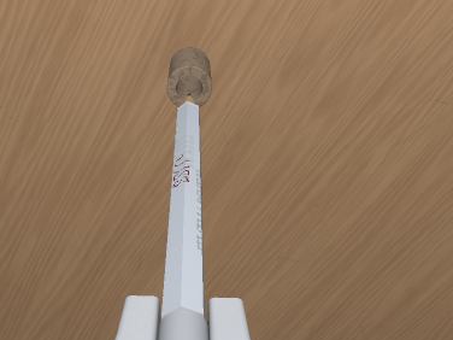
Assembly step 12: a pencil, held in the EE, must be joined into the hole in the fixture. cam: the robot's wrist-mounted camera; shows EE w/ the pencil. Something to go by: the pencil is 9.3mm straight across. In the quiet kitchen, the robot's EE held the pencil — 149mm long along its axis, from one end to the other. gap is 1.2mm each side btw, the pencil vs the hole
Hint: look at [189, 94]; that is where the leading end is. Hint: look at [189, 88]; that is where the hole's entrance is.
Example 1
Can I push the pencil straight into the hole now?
Yes. It's lined up and straight, so guide it straight in.

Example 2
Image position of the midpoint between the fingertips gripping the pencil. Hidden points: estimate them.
[183, 320]

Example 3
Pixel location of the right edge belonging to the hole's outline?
[202, 88]

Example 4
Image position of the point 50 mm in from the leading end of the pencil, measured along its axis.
[188, 143]

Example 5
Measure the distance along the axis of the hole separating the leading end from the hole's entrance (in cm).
0.72 cm

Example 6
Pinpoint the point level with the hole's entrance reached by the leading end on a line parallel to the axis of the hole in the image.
[189, 88]

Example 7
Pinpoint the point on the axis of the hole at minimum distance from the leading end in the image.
[189, 93]

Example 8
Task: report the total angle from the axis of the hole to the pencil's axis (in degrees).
0°
